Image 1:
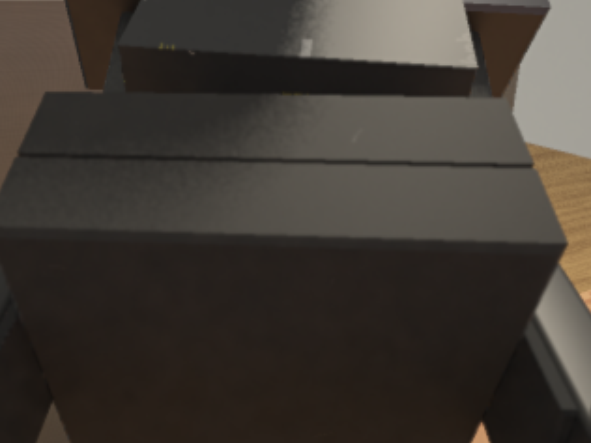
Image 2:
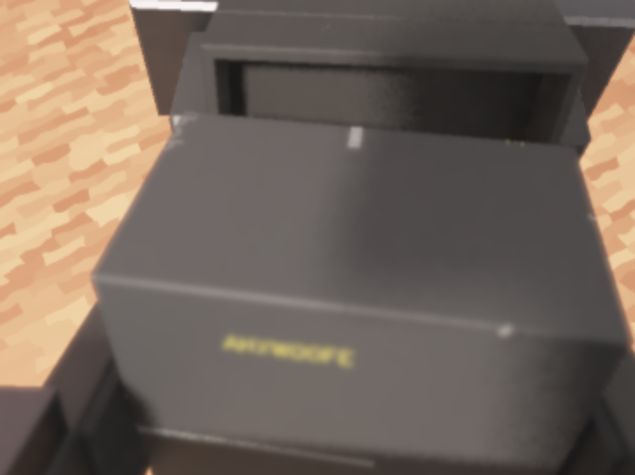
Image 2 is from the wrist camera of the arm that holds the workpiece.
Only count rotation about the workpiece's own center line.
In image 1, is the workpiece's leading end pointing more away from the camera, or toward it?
Toward
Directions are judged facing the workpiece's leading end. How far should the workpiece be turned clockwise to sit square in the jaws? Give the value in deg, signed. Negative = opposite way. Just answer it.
3
